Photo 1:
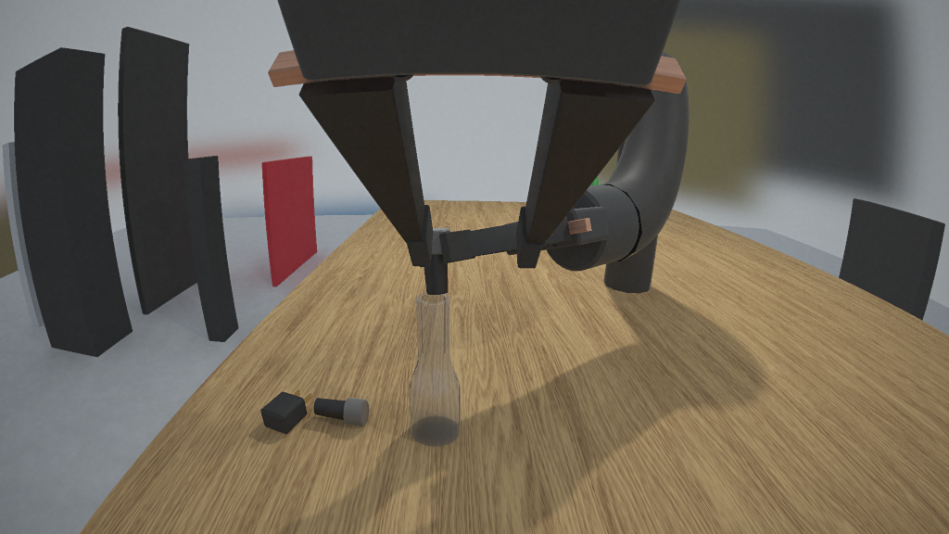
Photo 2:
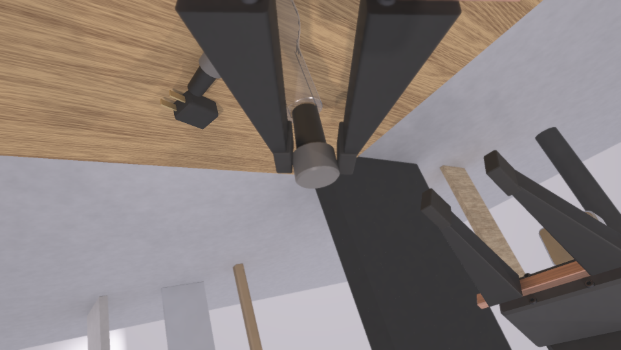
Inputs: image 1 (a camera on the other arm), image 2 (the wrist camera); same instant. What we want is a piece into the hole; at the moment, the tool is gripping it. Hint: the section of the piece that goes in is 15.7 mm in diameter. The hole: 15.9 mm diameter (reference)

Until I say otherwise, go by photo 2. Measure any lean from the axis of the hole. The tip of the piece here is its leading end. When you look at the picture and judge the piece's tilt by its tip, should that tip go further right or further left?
The tip should go further left.

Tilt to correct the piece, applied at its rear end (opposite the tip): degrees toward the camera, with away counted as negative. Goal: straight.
-3°

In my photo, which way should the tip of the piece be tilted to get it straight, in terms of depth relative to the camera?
Toward the camera

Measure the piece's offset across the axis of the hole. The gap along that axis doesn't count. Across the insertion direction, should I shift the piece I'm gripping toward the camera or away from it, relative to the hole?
I should shift it away from the camera.

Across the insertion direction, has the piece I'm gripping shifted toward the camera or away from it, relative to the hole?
It has shifted toward the camera.
